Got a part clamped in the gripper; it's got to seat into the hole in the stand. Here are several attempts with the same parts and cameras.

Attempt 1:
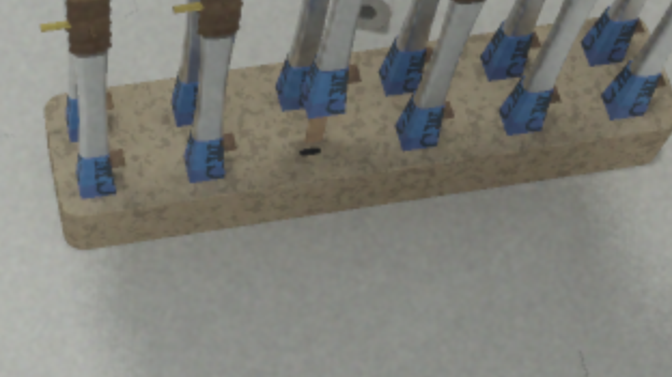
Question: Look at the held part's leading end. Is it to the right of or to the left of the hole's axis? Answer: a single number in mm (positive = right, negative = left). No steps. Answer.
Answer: 0.0
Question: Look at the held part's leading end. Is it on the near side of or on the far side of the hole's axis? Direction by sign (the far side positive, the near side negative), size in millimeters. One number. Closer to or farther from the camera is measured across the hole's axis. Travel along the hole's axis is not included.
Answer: 0.0
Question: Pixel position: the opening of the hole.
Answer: (310, 151)

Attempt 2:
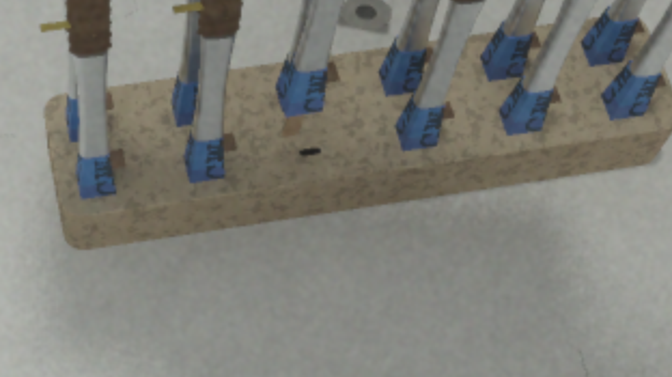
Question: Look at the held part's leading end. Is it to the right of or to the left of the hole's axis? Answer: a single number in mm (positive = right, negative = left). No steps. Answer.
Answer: -5.6
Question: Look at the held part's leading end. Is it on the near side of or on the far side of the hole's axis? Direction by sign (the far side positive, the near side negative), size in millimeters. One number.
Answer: -2.7
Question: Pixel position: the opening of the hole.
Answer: (310, 151)

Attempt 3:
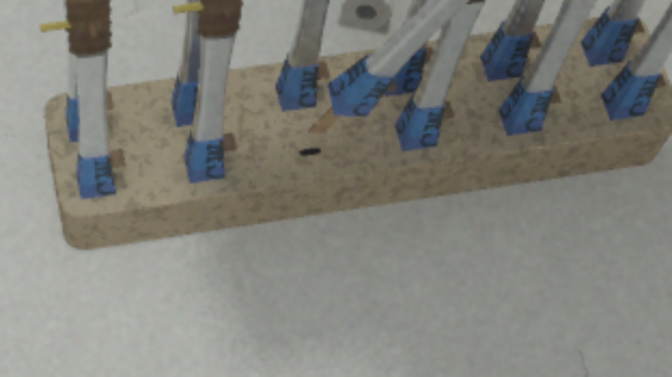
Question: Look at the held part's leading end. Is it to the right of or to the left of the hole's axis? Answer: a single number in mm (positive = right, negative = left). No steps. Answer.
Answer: 0.0
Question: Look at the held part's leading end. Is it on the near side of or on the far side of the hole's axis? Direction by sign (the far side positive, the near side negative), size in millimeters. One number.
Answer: -0.1
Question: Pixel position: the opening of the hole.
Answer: (310, 151)

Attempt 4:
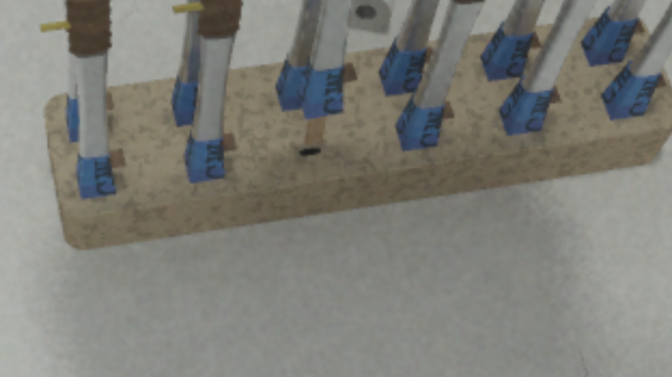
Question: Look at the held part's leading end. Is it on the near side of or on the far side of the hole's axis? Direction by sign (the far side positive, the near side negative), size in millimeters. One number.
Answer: -1.4
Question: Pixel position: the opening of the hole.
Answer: (310, 151)

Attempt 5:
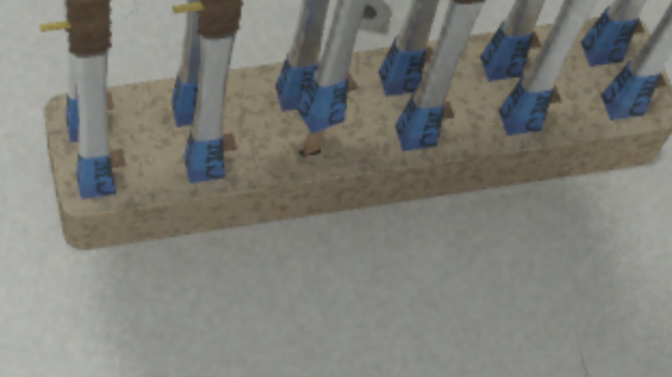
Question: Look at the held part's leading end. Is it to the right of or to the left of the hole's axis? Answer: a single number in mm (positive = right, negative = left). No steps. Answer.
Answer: 0.0
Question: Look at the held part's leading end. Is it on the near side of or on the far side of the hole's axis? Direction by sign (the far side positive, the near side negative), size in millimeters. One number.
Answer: 0.0
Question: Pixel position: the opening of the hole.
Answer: (310, 151)

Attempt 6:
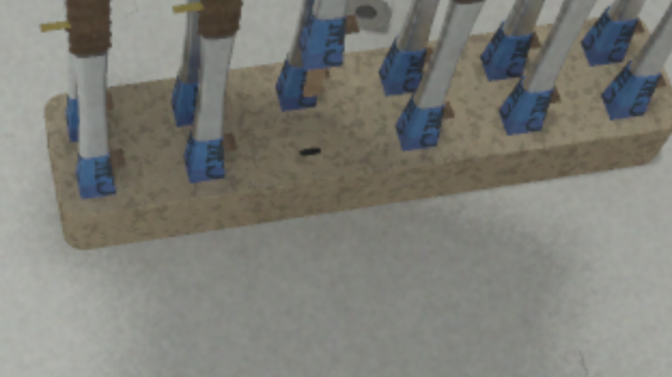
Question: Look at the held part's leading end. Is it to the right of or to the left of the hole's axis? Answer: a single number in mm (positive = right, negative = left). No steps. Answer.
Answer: -2.8
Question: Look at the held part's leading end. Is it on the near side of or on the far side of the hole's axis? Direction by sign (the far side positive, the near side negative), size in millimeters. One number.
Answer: +7.6
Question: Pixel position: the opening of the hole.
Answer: (310, 151)

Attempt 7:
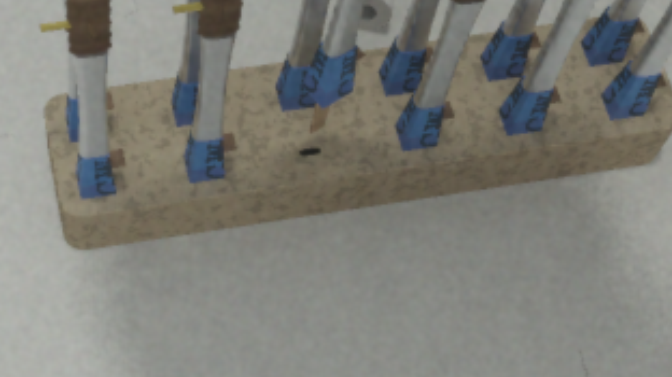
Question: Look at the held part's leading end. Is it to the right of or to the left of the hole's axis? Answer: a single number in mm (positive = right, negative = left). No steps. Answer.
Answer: +0.1
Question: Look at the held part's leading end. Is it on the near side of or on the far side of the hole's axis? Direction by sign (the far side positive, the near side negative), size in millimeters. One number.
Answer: -0.2
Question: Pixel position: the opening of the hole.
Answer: (310, 151)

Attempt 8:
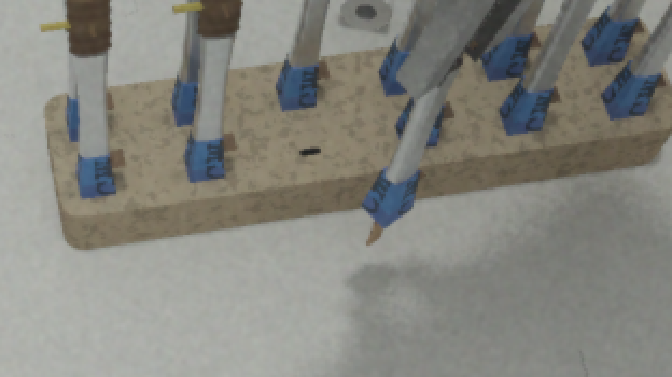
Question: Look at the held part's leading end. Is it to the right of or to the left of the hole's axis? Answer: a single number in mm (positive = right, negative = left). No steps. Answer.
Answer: +20.2
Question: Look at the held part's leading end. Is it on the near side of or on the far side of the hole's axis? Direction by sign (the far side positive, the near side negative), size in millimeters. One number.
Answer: -20.7
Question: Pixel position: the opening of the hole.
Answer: (310, 151)
